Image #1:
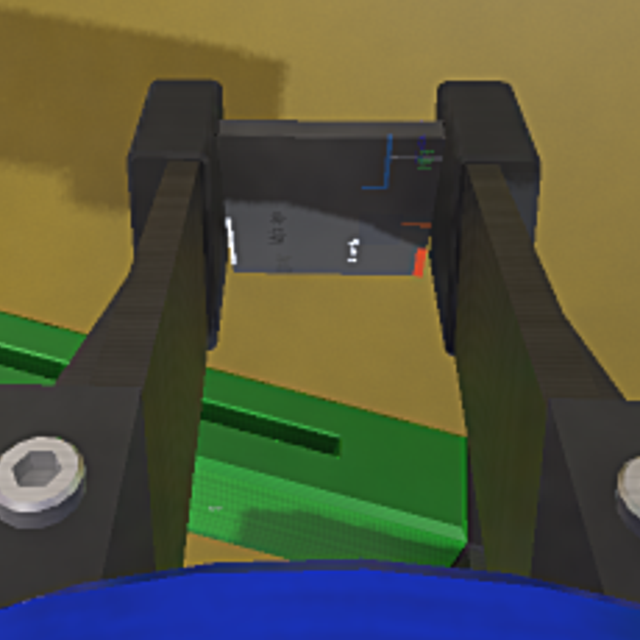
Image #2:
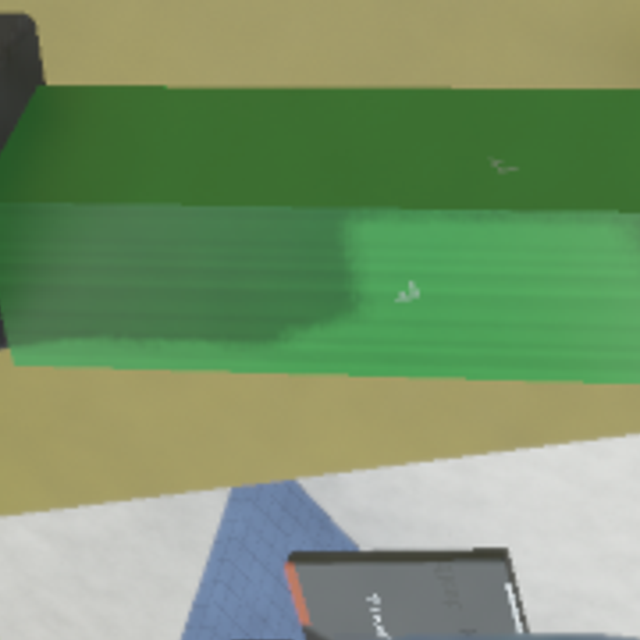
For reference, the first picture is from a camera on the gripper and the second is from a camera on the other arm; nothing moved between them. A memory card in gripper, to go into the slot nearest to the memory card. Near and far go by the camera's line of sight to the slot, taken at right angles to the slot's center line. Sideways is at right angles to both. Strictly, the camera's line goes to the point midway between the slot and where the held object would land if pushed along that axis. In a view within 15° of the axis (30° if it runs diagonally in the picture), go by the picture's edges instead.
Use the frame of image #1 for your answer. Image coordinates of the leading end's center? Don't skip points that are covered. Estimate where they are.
(327, 267)

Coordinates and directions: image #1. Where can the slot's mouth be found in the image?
(257, 423)

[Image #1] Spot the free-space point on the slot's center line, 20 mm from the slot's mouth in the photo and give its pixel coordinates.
(287, 344)

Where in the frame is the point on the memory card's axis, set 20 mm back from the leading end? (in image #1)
(328, 186)

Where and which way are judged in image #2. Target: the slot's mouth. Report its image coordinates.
(388, 314)

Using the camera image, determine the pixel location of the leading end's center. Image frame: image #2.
(393, 555)

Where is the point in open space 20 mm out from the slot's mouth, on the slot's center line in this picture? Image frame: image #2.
(400, 470)

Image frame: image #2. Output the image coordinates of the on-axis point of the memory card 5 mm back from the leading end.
(404, 597)

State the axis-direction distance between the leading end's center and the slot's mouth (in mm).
34.9

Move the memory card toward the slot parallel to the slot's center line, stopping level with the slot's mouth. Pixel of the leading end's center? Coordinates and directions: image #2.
(372, 298)

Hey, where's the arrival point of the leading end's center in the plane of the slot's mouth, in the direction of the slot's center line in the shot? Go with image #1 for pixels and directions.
(270, 414)

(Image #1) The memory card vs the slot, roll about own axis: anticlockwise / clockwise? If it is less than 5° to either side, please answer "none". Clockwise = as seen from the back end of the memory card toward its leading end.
anticlockwise

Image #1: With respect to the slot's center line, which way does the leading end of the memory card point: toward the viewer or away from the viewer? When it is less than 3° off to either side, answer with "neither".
away

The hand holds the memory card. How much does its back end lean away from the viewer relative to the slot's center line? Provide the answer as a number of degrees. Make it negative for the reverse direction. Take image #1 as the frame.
-15.8

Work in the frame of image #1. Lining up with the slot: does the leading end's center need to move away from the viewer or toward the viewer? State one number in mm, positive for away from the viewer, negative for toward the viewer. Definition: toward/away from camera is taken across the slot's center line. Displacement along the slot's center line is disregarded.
-2.2

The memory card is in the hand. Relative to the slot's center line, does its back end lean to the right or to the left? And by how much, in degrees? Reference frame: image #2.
9.6° right

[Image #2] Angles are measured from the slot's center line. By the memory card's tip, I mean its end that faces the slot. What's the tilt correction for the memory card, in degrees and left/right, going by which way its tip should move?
9.6° right
